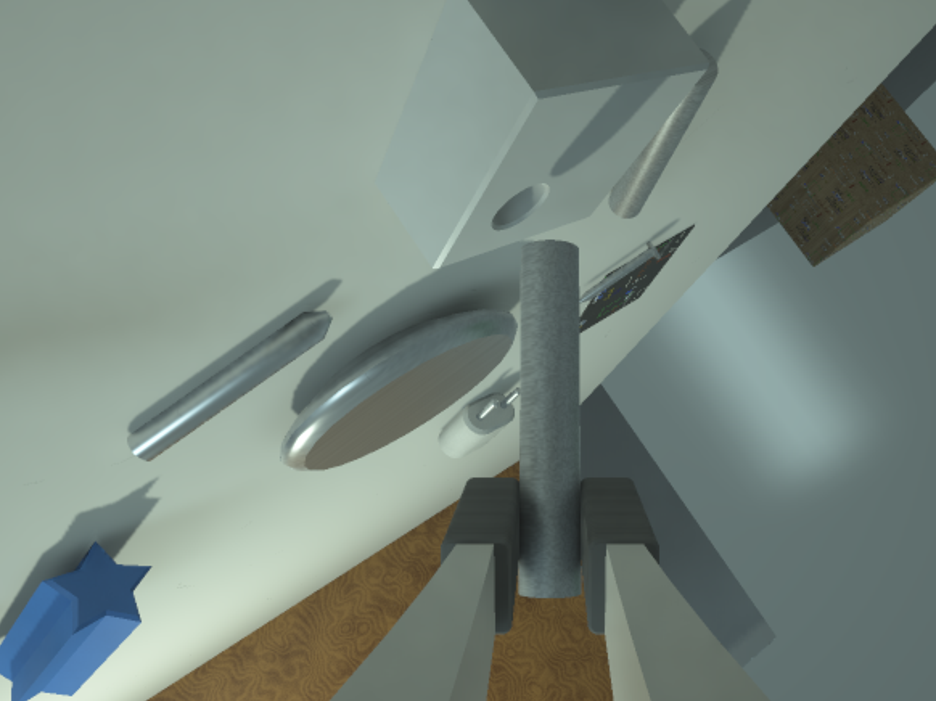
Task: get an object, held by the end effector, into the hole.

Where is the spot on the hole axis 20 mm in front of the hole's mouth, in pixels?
(580, 292)
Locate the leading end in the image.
(550, 250)
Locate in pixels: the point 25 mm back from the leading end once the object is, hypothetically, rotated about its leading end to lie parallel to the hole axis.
(626, 358)
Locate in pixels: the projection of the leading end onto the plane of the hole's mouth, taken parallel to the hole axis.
(520, 208)
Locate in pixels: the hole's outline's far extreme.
(526, 216)
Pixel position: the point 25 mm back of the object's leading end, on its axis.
(550, 381)
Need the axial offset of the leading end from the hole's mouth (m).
0.0099
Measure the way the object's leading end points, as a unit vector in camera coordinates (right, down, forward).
[0.00, -0.99, 0.13]
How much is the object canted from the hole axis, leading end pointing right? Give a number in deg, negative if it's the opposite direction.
+33
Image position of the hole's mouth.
(520, 207)
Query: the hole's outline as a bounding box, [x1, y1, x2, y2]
[494, 186, 546, 228]
